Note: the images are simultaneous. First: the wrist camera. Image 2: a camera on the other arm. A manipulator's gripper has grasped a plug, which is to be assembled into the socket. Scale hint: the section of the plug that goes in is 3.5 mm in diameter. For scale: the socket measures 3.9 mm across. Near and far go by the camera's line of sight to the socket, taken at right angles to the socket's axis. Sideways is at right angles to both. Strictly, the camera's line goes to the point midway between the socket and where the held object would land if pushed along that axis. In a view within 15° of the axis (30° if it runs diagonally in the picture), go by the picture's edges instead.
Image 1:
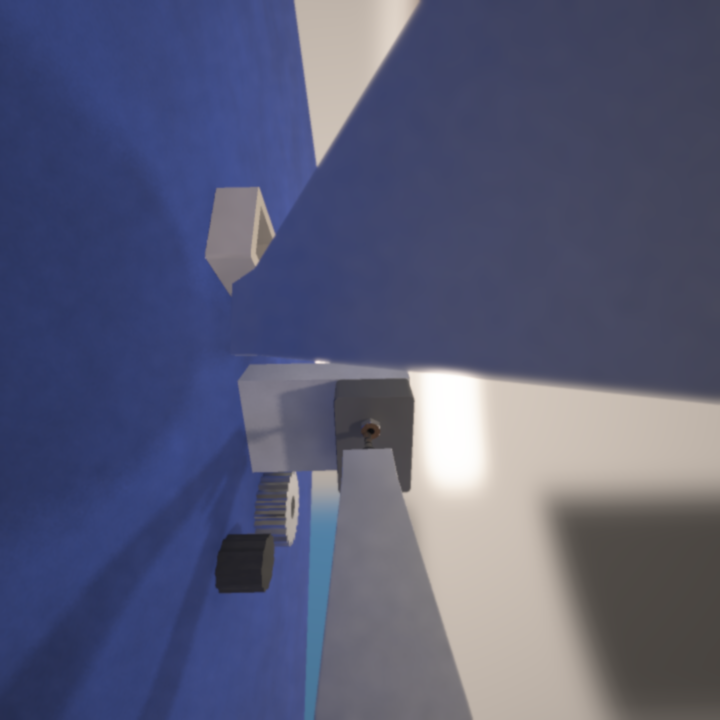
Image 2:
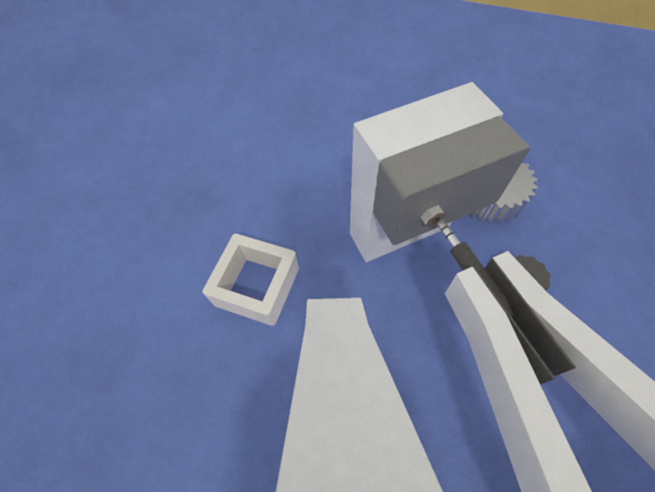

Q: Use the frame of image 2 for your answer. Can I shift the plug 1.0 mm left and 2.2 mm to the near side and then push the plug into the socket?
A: Yes. It's already straight, so go ahead.
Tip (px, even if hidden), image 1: (367, 435)
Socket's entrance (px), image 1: (370, 431)
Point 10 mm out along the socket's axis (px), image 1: (371, 444)
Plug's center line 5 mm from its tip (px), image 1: (368, 441)
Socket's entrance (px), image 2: (435, 219)
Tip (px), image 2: (439, 220)
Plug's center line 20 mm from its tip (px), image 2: (466, 259)
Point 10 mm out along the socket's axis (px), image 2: (449, 238)
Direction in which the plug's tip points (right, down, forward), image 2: [-0.40, -0.79, 0.46]
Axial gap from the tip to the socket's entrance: 0.2 mm
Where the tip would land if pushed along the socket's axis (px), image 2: (438, 220)
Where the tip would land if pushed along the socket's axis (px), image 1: (367, 434)
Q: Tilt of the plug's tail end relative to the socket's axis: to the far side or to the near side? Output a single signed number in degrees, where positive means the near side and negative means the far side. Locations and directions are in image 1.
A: 1
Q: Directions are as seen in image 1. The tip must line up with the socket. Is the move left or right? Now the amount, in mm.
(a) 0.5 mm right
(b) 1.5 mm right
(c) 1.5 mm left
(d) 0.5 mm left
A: b
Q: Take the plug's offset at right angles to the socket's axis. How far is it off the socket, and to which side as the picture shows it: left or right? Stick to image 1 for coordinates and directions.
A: 1.5 mm to the left
